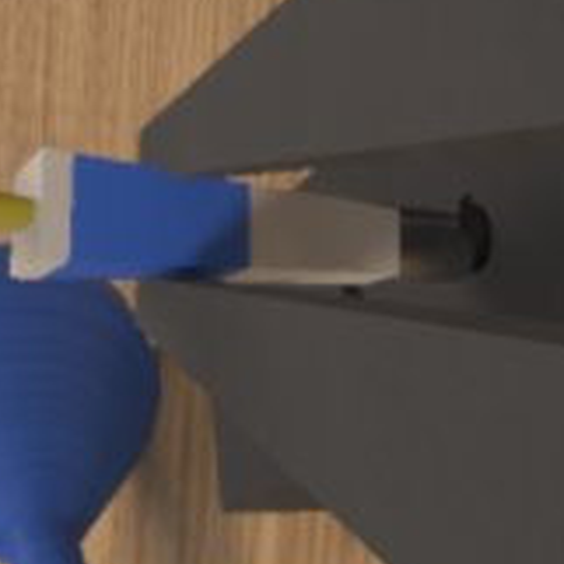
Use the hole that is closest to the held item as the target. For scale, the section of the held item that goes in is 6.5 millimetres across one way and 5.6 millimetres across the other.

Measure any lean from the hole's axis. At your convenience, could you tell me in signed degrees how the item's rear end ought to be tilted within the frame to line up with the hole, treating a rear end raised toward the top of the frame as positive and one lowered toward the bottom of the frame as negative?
-3°
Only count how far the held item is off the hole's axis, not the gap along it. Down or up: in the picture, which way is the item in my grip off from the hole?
down
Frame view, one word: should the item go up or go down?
up
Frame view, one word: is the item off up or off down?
down
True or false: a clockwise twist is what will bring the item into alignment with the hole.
False
